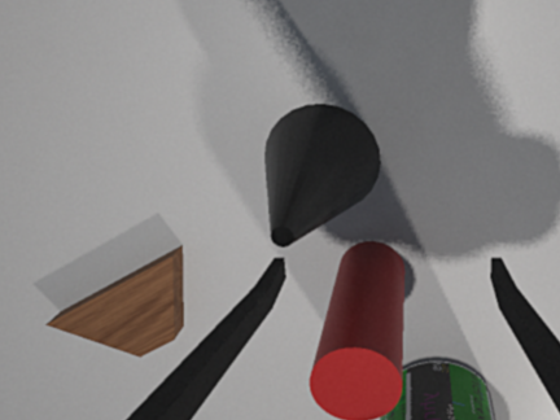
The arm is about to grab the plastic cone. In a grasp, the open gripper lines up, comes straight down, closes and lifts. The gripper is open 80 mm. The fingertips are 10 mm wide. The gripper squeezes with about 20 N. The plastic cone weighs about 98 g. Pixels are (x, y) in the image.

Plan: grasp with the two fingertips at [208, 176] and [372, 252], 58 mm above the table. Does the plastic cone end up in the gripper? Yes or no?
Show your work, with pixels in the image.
Way in: clear.
The fingers overlap it by 23 mm from their tips.
Width at the pads: 24 mm
Once gripped, the pads press on it about 20° from head-on.
Weight: about 98 g
Center of mass: [313, 176], 4 mm horizontally from the middle of where it's gripped
The pads can hold that.
Answer: Yes
